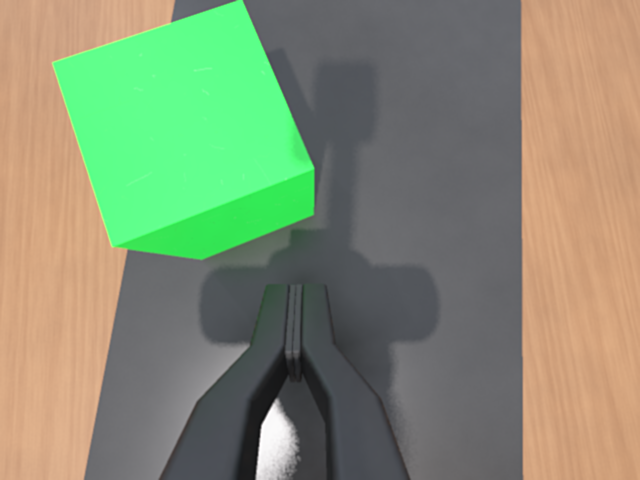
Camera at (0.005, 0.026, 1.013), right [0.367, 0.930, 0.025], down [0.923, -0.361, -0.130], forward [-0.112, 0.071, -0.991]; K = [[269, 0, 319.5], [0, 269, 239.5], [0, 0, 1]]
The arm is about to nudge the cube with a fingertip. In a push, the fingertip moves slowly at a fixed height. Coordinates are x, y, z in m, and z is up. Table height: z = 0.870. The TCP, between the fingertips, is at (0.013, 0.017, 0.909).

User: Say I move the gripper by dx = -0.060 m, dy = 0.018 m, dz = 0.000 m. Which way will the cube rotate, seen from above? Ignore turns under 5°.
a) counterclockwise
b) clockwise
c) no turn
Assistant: a
